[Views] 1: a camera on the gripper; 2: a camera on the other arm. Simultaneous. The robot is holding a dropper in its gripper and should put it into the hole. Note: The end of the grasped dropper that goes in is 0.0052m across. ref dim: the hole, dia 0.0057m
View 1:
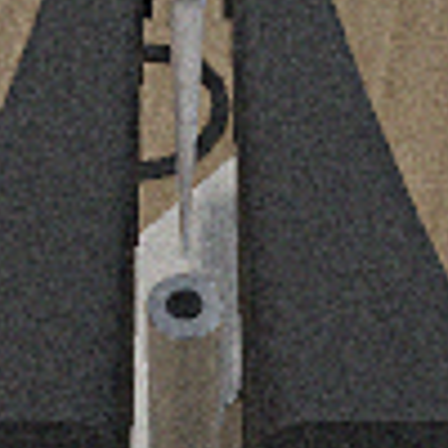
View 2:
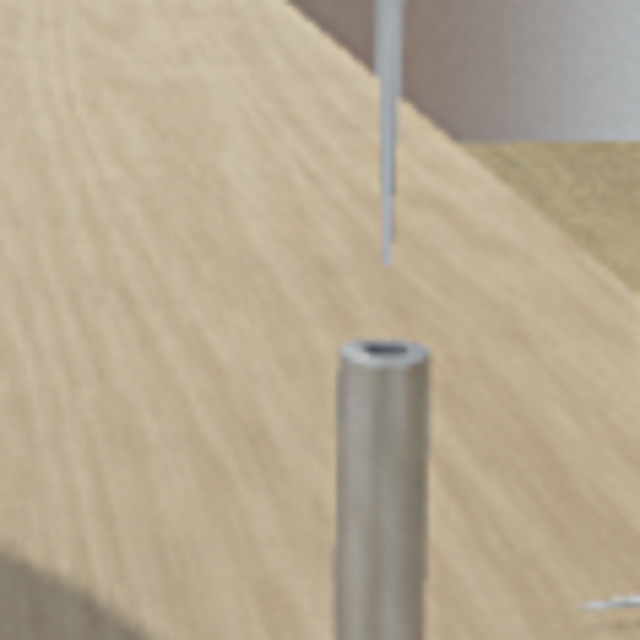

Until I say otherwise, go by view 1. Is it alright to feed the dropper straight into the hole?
Yes. It's lined up and straight, so guide it straight in.
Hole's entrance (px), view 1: (184, 304)
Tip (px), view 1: (184, 256)
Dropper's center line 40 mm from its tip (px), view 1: (186, 61)
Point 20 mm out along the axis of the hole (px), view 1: (184, 216)
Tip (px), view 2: (386, 263)
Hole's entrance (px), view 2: (384, 349)
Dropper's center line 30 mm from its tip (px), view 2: (390, 25)
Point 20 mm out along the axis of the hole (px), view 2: (387, 194)
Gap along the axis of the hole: 11.2 mm
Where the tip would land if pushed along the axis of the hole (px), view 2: (385, 350)
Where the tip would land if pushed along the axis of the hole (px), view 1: (184, 304)
